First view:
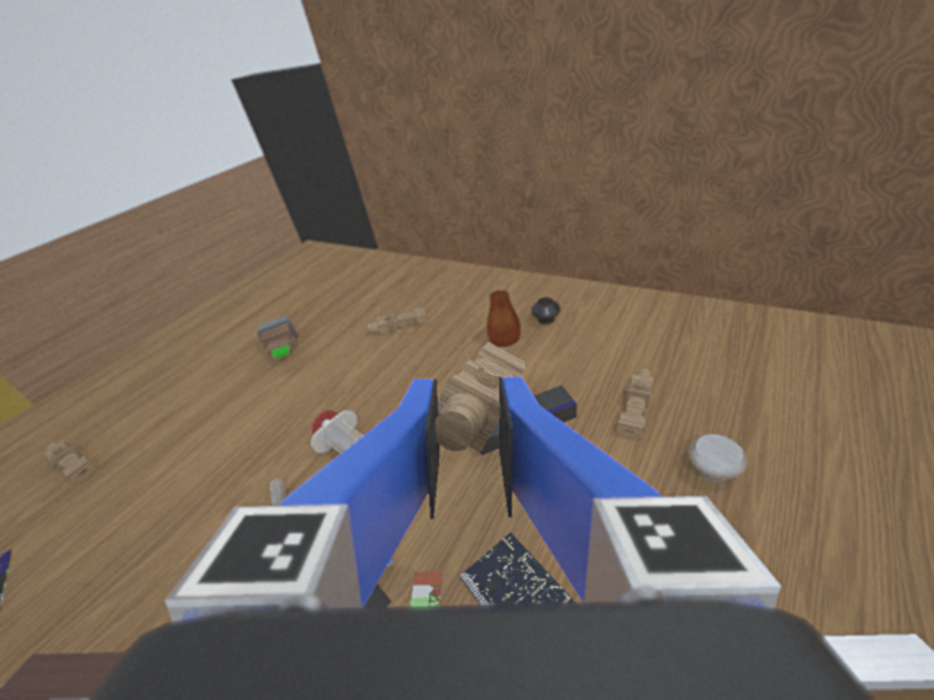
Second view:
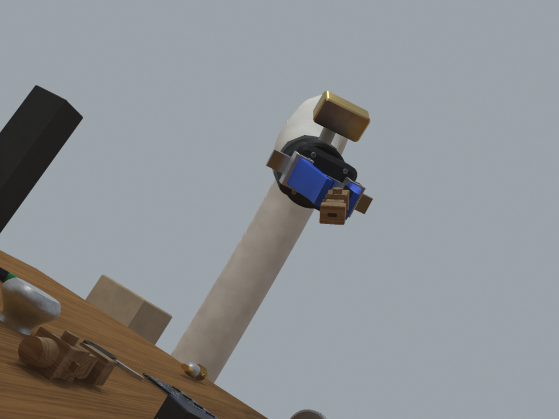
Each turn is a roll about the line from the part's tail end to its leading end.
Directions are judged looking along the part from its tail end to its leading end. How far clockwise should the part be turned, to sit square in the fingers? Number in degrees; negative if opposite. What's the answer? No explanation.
-27.2

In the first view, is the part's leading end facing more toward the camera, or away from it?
away
